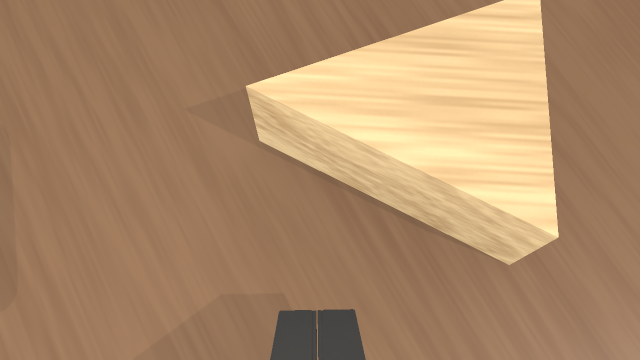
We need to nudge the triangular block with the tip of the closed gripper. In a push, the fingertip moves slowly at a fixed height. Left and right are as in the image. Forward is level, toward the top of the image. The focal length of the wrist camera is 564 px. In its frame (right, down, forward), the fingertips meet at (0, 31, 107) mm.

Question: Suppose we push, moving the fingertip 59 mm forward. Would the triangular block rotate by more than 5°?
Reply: Yes.
